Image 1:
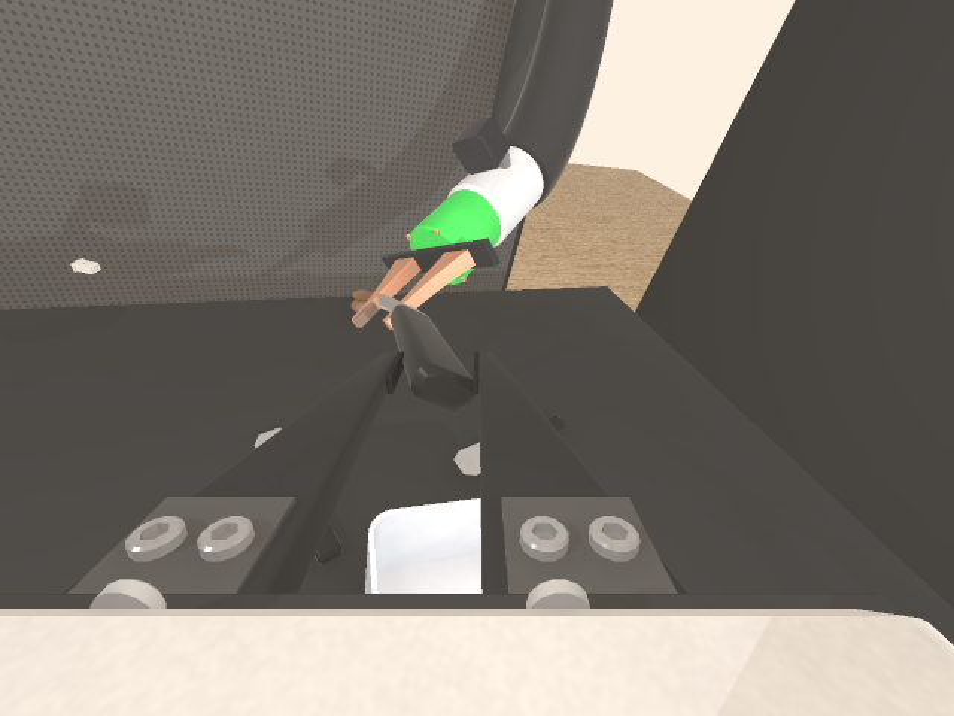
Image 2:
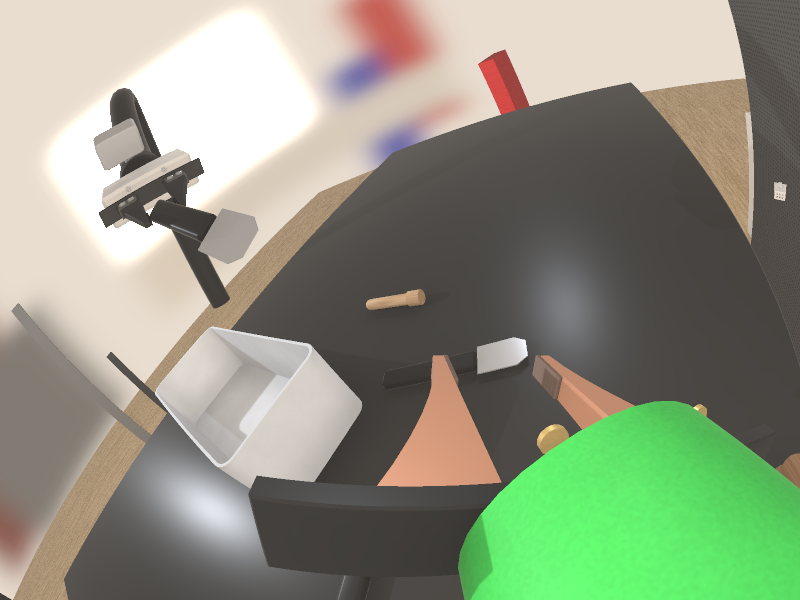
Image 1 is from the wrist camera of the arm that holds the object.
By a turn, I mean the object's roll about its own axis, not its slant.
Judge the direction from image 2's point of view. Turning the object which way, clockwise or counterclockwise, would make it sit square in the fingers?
clockwise
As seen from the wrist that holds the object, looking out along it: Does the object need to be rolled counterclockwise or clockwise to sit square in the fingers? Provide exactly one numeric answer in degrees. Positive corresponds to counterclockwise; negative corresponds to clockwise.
28
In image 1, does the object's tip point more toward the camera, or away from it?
away
